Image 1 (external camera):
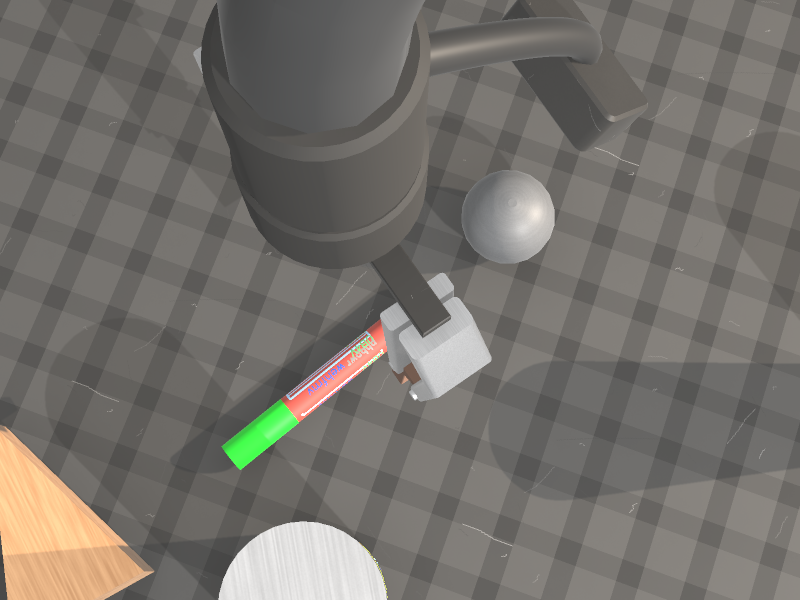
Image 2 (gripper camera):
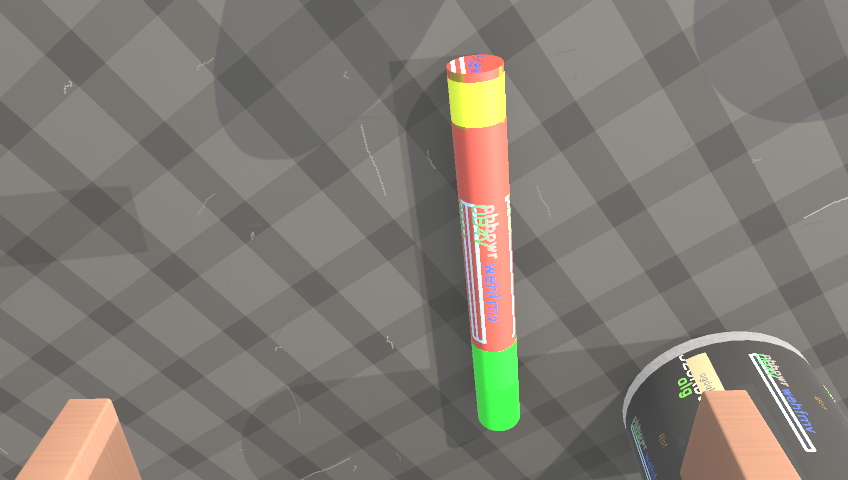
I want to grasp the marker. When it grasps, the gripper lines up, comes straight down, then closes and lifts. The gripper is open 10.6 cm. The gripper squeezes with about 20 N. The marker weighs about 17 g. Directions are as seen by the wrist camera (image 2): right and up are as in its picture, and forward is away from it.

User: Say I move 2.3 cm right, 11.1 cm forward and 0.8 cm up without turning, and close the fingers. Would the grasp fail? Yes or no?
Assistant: No

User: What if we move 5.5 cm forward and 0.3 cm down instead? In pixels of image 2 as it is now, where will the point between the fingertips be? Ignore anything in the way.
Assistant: [412, 390]
